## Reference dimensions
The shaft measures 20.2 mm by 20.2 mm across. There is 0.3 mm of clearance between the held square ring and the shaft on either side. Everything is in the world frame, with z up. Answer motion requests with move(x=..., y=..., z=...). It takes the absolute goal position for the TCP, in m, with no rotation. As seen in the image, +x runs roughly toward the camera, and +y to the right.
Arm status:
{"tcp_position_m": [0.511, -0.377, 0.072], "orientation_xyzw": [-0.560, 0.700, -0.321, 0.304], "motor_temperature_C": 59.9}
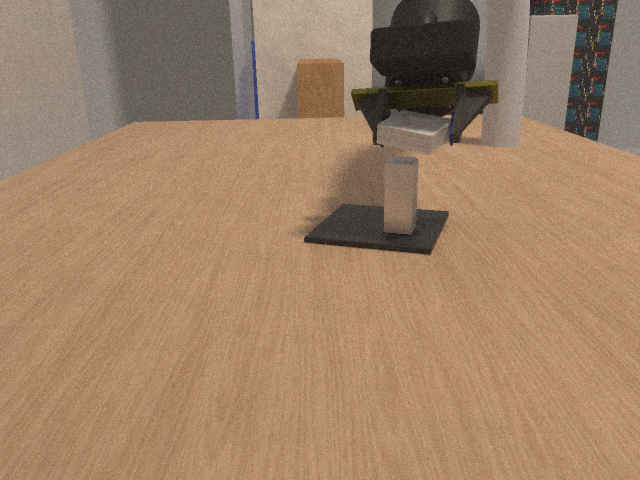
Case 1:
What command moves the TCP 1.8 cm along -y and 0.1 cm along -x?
move(x=0.510, y=-0.395, z=0.072)
